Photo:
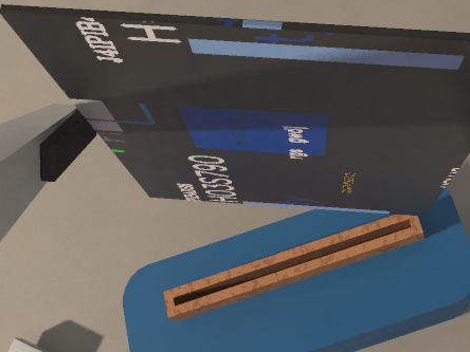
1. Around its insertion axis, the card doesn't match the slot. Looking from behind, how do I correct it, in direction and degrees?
Counter-clockwise by 20°

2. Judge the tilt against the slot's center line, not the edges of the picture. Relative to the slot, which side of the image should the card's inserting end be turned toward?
Right

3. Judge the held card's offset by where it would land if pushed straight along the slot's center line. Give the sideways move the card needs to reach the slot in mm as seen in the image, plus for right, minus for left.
-3.2 mm

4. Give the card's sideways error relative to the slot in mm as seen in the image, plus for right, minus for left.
+3.2 mm

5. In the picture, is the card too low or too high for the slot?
It's too high in the picture.

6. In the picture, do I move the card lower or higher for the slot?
Move it lower in the picture.

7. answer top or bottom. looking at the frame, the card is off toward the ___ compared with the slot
top
